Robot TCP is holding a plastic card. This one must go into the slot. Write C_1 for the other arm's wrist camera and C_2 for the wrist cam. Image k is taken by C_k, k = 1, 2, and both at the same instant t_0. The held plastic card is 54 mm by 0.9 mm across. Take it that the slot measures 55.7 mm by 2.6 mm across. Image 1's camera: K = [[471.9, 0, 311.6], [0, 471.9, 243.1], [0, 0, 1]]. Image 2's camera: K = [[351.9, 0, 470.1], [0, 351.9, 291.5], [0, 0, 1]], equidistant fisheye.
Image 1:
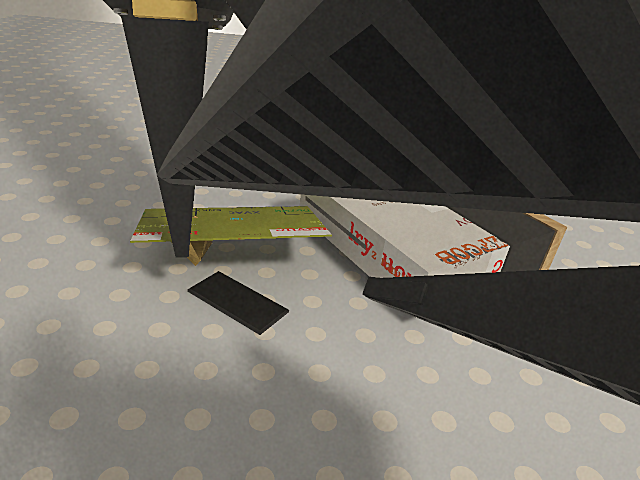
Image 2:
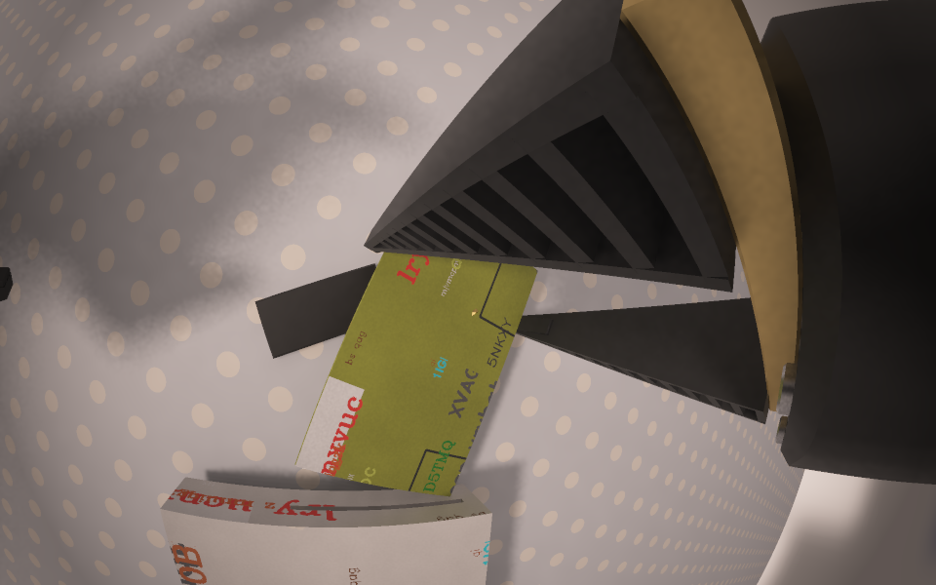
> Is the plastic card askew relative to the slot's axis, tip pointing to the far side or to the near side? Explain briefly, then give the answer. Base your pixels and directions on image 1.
If it were straight, the plastic card would be seen about 59° from end-on
It's seen about 77° from end-on
Its rear end leans 77 - 59 = 18° to the far side, so its tip points to the near side
Answer: Near side
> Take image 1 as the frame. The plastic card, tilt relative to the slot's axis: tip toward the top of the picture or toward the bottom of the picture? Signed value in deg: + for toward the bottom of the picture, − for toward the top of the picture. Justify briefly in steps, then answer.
Tip at (318, 219)
50 mm back along its center line: (217, 222)
If it were straight, that would be at (225, 240)
The difference has a component of 20.1 px toward the top of the picture
At about 2.15 px/mm, that's 20.1 / 2.15 = 9.3 mm
Its rear end leans asin(9.3 / 50) = 11° that way, so its tip points toward the bottom of the picture
Answer: +11
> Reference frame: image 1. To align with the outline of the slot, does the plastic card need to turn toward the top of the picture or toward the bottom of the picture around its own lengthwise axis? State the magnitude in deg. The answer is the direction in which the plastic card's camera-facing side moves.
14° down
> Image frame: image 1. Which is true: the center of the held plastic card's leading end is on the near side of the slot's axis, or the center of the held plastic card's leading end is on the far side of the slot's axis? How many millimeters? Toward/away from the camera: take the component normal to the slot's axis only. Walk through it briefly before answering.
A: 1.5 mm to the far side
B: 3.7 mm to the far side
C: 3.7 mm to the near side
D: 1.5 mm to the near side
Image 1: tip at (318, 219), slot at (333, 220)
Image 2: tip at (380, 486), slot at (379, 507)
Let g be the gap along the axis, d the offset away from image 1's camera, and s the offset downward in image 1
s ≈ -2.2 mm
In image 1 it looks 7.0 mm out along the axis: 0.84 g + 0.54 d = 7.0
In image 2 it looks 0.4 mm across the axis (right is positive): 0.73 d - 0.69 s = 0.4
Solving: g = 9.3 mm, d = -1.5 mm
Answer: D
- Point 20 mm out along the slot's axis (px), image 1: (299, 228)
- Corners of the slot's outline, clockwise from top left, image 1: (305, 195), (366, 245), (365, 249), (305, 199)
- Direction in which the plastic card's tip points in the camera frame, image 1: [0.98, -0.03, 0.21]
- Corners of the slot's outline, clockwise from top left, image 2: (290, 505), (461, 498), (464, 502), (290, 509)
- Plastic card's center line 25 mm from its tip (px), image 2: (410, 412)
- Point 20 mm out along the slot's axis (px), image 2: (379, 450)
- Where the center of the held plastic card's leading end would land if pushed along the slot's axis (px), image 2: (381, 511)
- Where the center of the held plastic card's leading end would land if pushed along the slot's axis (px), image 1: (333, 216)
